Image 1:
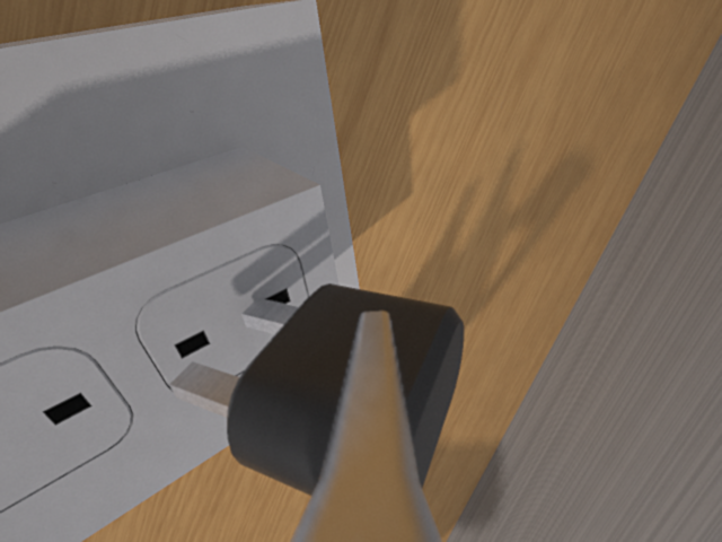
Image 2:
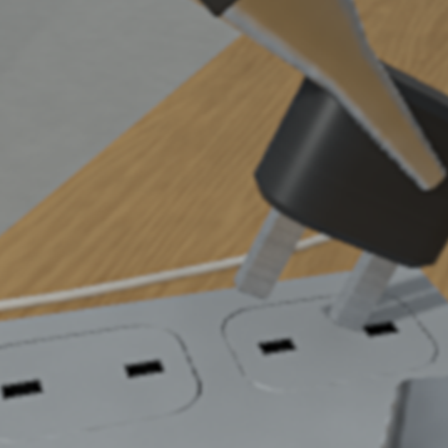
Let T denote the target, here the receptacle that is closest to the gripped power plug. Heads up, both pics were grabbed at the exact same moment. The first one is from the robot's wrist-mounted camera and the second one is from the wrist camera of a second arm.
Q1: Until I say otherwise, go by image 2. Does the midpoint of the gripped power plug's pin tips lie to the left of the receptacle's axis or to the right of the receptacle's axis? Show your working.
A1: Tip at [297, 308], receptacle at [329, 337]
Gap along the axis ≈ 6.6 mm
Pushed straight in, it lands at [296, 336]
Its miss has a component of 32.9 px to the left
Scale that way ≈ 5.0 px/mm
Offset = 32.9 / 5.0 = 6.6 mm
Answer: Left
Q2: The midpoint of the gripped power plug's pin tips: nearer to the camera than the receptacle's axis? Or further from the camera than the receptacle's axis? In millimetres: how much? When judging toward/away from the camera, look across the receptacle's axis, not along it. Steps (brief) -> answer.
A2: Image 2: tip at [297, 308], receptacle at [329, 337]
Image 1: tip at [219, 342], receptacle at [236, 321]
Let g be the gap along the axis, d the offset away from image 2's camera, and s the offset to the right in image 2
s ≈ -6.6 mm
In image 2 it looks 5.5 mm out along the axis: 0.85 g + 0.53 d + 0.01 s = 5.5
In image 1 it looks 1.4 mm out along the axis: 0.62 g - 0.66 d + 0.42 s = 1.4
Solving: g = 6.6 mm, d = -0.1 mm
Answer: Nearer, 0.1 mm
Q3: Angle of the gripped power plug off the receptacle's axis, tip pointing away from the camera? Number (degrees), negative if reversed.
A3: -11
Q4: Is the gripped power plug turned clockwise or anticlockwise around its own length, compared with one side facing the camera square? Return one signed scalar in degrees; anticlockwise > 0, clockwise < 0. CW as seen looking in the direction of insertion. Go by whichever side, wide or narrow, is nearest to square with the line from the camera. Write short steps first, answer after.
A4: Across its tip, its midline runs from [234, 286] to [355, 328]
Square to the camera, that would run from [234, 273] to [360, 343]
So it's rolled about 29° anticlockwise
Answer: +29
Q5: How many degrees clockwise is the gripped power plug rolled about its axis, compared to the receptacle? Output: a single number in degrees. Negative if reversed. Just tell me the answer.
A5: +2
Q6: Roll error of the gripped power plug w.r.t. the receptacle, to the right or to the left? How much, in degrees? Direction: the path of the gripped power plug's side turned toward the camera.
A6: Left, 2°
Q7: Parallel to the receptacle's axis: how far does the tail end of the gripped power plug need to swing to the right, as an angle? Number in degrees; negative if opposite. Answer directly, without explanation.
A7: -26
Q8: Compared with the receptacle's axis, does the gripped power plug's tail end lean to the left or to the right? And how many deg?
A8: Right, 26°
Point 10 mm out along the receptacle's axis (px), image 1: [254, 343]
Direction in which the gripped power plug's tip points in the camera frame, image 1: [-0.90, -0.16, 0.40]
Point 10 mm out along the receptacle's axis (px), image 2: [331, 294]
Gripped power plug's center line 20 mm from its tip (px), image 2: [345, 222]
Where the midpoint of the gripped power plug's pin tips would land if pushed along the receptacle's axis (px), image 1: [209, 327]
